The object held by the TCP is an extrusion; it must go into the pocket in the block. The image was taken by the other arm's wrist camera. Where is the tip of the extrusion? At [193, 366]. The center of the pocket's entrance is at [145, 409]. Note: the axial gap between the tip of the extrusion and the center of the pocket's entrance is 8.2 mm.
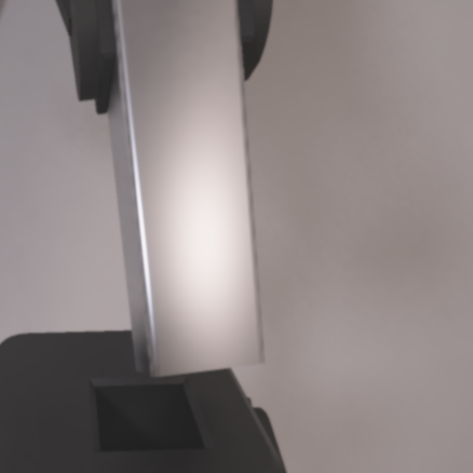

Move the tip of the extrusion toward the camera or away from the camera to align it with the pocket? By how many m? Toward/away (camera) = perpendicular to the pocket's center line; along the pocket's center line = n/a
Toward, 0.002 m

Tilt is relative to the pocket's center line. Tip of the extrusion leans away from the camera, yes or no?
No

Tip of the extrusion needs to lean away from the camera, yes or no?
Yes

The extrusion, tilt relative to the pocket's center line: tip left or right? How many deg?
Right, 14 deg

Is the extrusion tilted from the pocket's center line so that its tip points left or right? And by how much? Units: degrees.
Right, 14 deg

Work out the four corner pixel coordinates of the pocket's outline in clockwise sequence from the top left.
[94, 381], [183, 379], [206, 443], [100, 447]

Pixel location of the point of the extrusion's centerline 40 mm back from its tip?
[165, 72]

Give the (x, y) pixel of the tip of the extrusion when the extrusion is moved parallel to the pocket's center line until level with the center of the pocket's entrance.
[185, 408]
